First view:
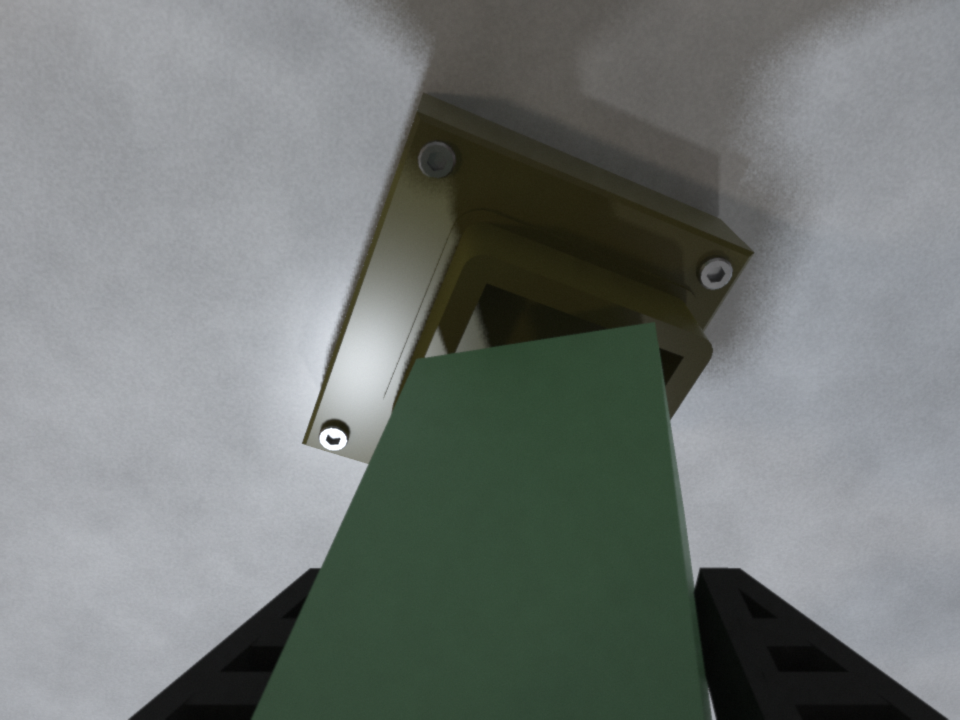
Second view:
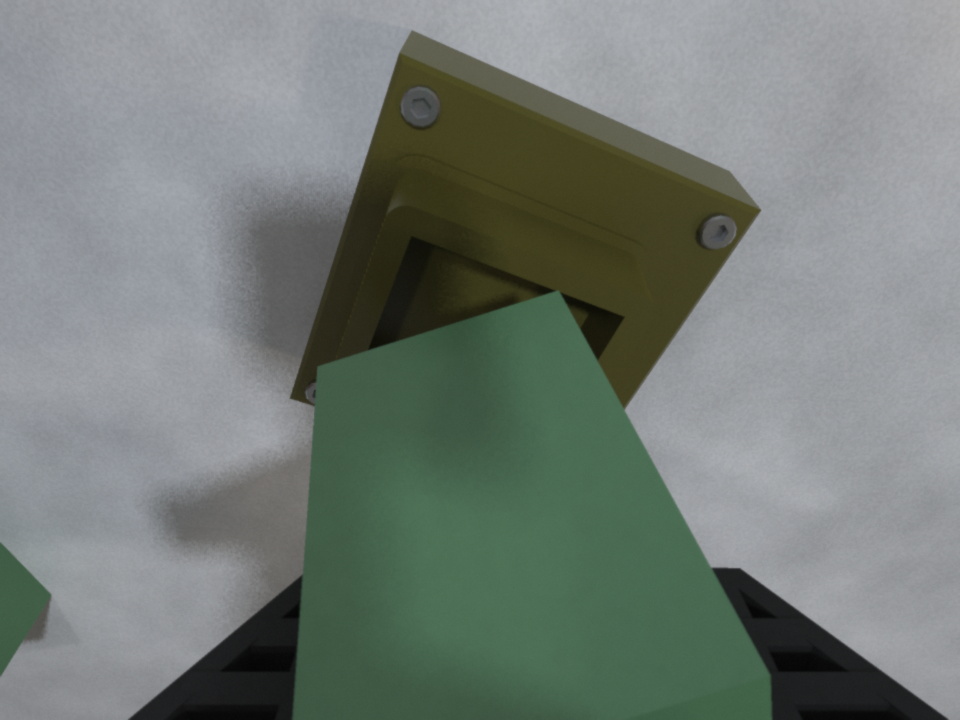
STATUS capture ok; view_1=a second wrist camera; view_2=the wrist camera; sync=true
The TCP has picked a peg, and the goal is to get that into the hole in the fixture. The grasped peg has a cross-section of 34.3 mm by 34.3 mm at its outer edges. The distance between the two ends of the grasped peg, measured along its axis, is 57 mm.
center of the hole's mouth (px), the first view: x=542, y=407
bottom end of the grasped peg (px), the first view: x=555, y=438
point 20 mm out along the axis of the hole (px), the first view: x=555, y=484
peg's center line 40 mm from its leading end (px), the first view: x=530, y=673
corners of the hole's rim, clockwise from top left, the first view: x=486, y=283, x=684, y=356, x=587, y=508, x=410, y=453
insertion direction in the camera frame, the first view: [-0.02, -0.50, 0.87]
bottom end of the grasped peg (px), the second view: x=471, y=421
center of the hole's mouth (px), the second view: x=477, y=365
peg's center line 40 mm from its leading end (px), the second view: x=528, y=662
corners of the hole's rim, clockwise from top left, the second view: x=411, y=235, x=625, y=316, x=530, y=468, x=345, y=409
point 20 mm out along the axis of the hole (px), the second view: x=474, y=449
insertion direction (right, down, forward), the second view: [0.02, -0.57, 0.82]
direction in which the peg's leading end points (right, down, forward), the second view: [-0.16, -0.55, 0.82]
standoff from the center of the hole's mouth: 11.7 mm
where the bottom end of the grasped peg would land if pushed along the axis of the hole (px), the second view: x=473, y=375
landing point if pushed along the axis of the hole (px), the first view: x=547, y=396
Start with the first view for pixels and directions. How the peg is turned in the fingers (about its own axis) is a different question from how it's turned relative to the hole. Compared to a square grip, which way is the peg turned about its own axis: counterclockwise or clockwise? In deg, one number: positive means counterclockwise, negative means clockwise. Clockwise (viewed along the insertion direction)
15
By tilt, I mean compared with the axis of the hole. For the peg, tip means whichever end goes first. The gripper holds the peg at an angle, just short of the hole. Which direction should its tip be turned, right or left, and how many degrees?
Left, 10 degrees
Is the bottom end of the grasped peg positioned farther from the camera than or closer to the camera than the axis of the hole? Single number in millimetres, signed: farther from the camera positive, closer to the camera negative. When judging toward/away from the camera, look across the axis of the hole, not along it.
-1.9
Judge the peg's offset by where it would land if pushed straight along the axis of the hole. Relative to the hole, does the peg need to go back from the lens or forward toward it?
Back from the lens, 1.9 mm.
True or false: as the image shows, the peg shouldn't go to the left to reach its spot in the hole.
False
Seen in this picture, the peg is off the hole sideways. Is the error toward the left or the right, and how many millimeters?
Toward the right, 1.2 mm
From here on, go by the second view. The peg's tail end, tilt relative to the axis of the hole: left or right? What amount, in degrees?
right, 10 degrees
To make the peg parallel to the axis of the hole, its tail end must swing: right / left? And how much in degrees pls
left, 10 degrees
